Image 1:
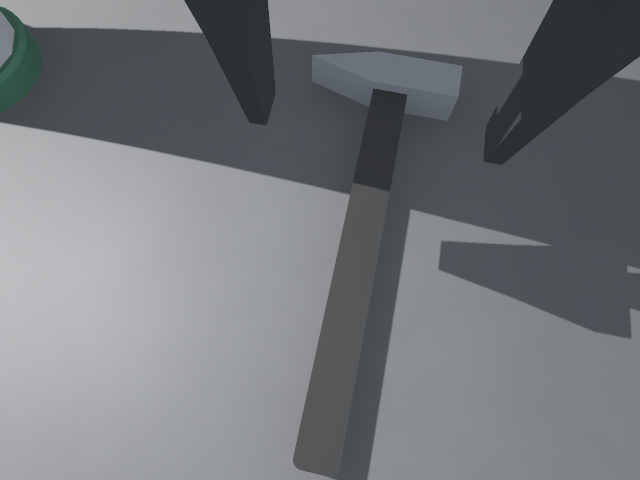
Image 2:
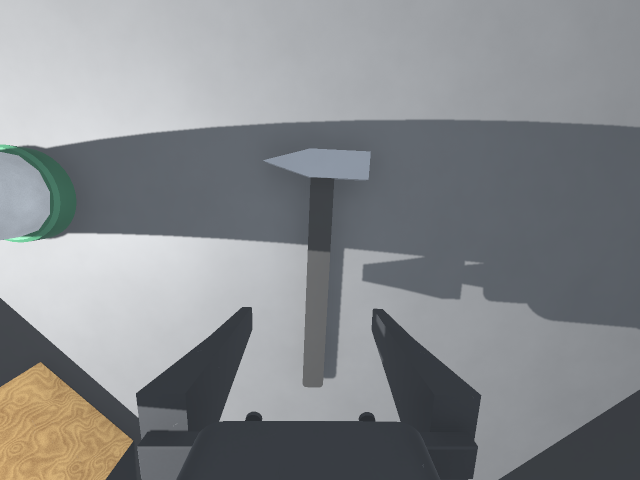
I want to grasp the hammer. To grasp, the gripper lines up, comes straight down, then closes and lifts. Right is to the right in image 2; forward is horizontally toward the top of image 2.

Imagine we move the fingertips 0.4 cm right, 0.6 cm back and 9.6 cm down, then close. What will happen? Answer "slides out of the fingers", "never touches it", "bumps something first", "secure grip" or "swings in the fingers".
swings in the fingers

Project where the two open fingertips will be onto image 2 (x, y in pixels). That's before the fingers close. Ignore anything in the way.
(278, 278) and (356, 279)

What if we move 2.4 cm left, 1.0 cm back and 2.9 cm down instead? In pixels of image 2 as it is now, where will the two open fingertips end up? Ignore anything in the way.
(230, 311) and (332, 312)

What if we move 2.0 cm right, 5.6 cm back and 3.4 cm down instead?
(289, 360) and (385, 361)

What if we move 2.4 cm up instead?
(242, 337) and (380, 339)

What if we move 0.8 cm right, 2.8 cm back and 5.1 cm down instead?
(276, 320) and (367, 321)

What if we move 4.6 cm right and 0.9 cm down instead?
(321, 311) and (434, 312)

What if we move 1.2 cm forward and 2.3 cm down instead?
(258, 287) and (365, 289)

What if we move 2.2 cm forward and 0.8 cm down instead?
(253, 281) and (370, 283)
